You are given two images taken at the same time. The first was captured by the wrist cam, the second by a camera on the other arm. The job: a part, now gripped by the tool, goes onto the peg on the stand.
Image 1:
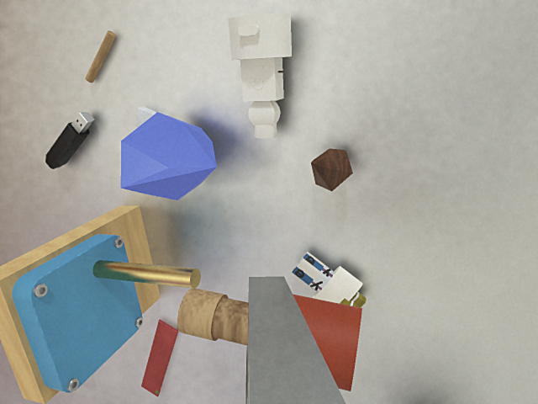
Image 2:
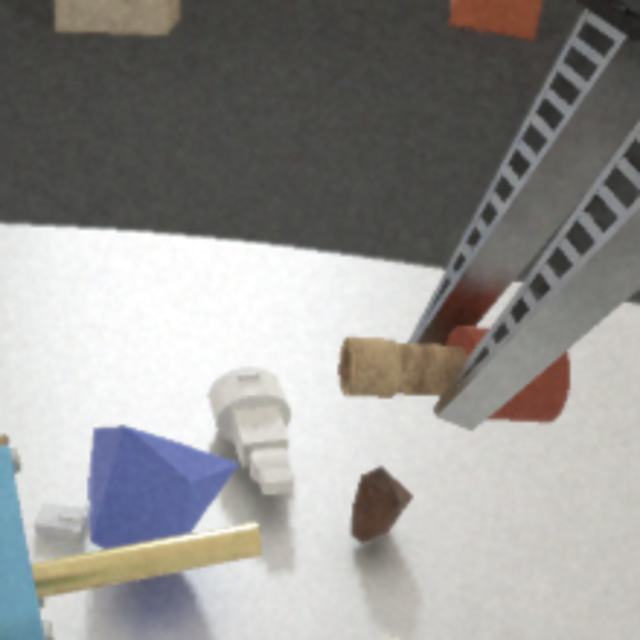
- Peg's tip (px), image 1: (195, 278)
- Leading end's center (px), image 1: (187, 309)
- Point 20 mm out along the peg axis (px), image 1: (230, 281)
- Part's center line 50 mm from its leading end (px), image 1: (322, 340)
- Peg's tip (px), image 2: (256, 539)
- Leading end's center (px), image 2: (345, 366)
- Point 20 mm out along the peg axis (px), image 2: (323, 527)
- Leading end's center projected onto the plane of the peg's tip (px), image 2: (249, 379)
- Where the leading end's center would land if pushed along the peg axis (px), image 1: (129, 302)
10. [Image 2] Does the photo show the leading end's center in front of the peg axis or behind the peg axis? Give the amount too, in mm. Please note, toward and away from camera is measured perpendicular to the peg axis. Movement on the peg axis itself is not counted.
In front, 20.1 mm
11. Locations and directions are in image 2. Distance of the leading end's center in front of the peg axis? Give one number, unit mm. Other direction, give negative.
+20.1
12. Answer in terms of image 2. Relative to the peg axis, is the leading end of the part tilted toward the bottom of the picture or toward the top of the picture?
Up
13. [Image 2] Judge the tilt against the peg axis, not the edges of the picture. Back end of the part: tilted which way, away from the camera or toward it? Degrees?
Toward the camera, 4°
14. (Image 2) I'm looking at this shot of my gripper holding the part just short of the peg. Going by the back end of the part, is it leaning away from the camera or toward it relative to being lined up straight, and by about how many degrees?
Toward the camera, 4°
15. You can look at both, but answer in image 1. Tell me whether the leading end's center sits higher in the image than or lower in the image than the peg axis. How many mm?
Lower, 13.4 mm
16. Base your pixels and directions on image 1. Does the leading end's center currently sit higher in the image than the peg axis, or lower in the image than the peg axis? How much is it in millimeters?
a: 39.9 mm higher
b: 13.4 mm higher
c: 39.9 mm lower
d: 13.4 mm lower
d
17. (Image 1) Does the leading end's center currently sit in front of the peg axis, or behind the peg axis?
In front
